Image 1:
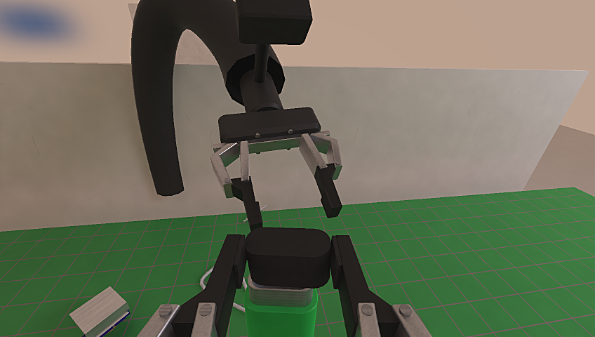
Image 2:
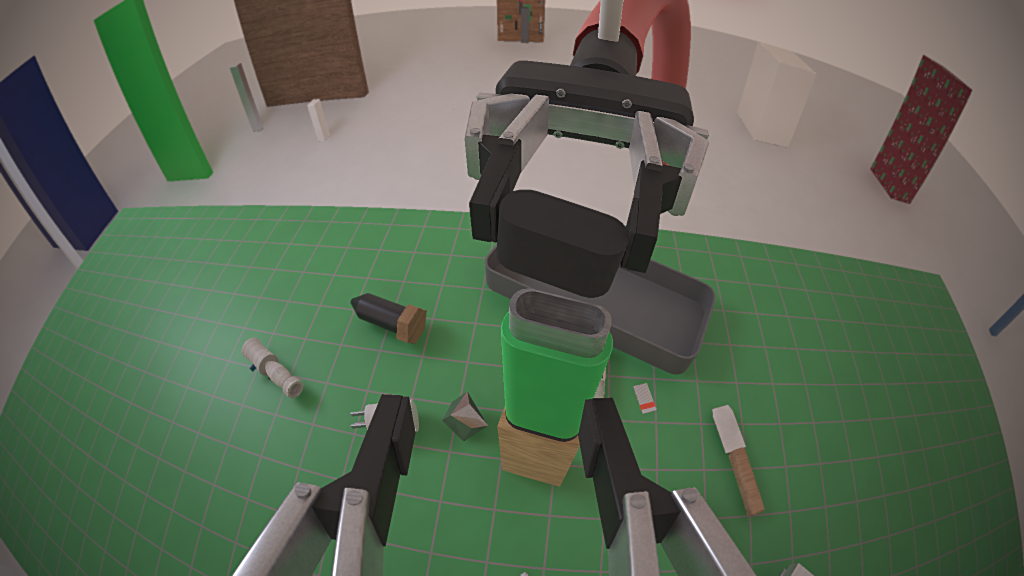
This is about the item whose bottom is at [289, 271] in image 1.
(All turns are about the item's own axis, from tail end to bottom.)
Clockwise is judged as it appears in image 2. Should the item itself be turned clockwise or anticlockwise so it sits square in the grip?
anticlockwise
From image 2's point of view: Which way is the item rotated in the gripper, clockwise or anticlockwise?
clockwise
